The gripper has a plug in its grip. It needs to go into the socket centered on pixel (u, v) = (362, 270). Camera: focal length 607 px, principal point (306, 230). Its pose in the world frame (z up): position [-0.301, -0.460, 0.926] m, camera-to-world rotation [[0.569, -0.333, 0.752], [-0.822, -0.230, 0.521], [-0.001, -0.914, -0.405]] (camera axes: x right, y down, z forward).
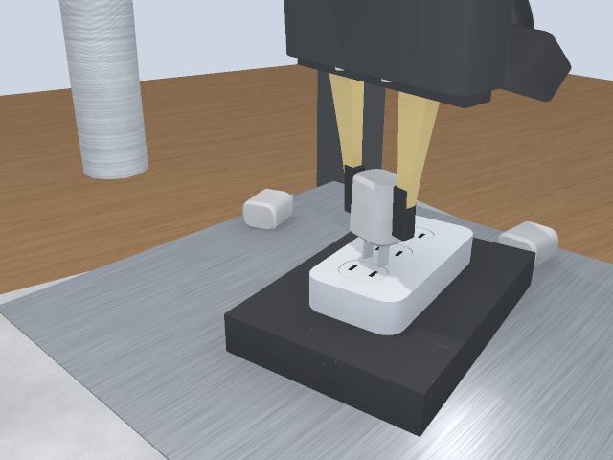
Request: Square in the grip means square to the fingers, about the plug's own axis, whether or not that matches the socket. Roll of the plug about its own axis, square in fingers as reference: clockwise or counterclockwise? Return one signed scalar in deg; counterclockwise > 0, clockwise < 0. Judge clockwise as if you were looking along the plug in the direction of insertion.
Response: 0
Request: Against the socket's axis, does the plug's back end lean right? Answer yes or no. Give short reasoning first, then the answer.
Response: Tip at (374, 261)
30 mm back along its center line: (379, 211)
If it were straight, that would be at (377, 211)
The difference has a component of 2.2 px right
At about 1.89 px/mm, that's 2.2 / 1.89 = 1.2 mm
Its back end leans asin(1.2 / 30) = 2° that way, so its tip points left
So: Yes
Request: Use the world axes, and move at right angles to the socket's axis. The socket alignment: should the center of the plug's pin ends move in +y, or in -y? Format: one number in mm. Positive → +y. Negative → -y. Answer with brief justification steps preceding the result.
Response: Move right ≈ -6.2 mm, along [0.47, -0.88, 0.00]
Move away from the camera ≈ -10.6 mm, along [0.88, 0.47, 0.00]
y: -6.2 × -0.88 + -10.6 × 0.47 = 0.5 mm
So: 0.5
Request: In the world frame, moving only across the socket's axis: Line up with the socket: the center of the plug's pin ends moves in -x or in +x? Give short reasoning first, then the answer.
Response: Move right ≈ -6.2 mm, along [0.47, -0.88, 0.00]
Move away from the camera ≈ -10.6 mm, along [0.88, 0.47, 0.00]
x: -6.2 × 0.47 + -10.6 × 0.88 = -12.2 mm
So: -x
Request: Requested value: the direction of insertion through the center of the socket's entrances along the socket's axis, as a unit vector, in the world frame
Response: [0.00, 0.00, -1.00]
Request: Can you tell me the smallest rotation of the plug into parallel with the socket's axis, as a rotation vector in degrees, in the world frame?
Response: [-2, -1, 0]
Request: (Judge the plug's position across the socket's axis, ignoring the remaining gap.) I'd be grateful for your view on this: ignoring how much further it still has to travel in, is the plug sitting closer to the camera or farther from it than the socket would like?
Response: farther
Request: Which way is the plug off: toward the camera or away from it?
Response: Away from the camera, 10.6 mm.
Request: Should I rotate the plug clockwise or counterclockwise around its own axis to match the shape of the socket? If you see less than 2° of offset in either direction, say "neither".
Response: Counterclockwise
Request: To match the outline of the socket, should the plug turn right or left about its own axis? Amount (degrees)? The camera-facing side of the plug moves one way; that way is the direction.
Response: 20° right
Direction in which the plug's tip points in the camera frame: [-0.04, 0.91, 0.40]
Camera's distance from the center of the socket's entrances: 32.8 cm
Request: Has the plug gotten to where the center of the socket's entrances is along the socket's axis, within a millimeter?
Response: Yes
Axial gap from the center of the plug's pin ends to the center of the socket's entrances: 0.4 mm
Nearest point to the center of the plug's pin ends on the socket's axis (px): (362, 270)
